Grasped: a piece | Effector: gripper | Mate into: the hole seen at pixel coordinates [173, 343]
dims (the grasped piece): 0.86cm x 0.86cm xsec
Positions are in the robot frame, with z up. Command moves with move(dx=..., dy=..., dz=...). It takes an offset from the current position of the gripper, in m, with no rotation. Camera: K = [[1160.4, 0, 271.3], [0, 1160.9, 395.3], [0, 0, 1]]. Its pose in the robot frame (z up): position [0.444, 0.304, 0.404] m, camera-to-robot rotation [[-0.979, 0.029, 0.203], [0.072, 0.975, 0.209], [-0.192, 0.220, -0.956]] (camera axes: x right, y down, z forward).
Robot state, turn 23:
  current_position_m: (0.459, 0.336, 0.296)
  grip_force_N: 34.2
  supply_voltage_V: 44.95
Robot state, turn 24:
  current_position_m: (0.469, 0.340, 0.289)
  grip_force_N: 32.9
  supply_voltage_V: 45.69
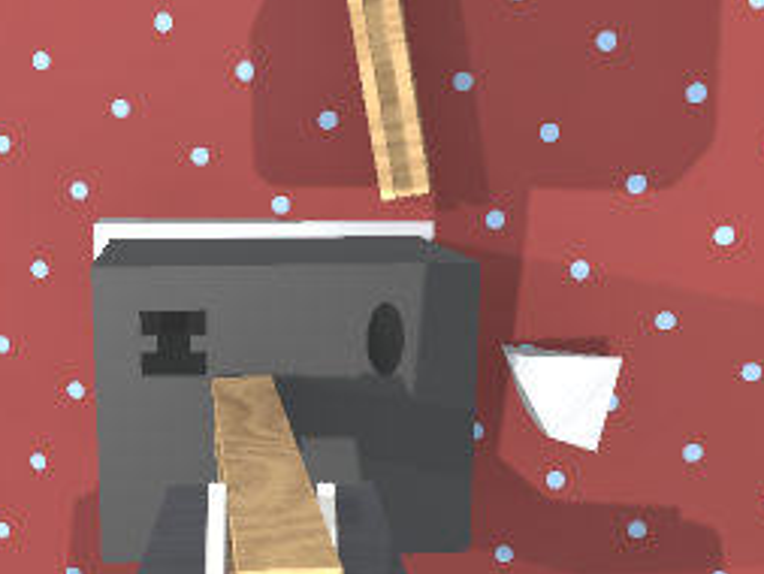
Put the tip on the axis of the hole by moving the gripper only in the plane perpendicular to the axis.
move(dx=0.009, dy=-0.010, dz=0.003)
